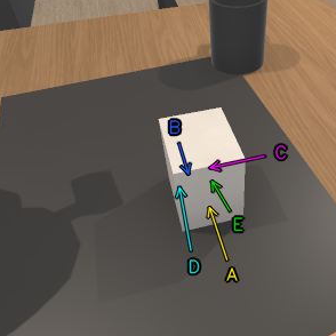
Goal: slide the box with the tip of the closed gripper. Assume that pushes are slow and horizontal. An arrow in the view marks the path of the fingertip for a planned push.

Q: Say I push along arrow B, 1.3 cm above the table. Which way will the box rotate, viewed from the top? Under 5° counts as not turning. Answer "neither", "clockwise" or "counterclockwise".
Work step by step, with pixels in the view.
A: The push goes from (178, 143) to (188, 173).
In the view, it goes mostly down.
The center of mass is at (201, 169). Projected to the push's height, it's at (203, 186).
The push's line passes left of the center of mass.
Pushing down, left of the center of mass, turns it counterclockwise.
Answer: counterclockwise
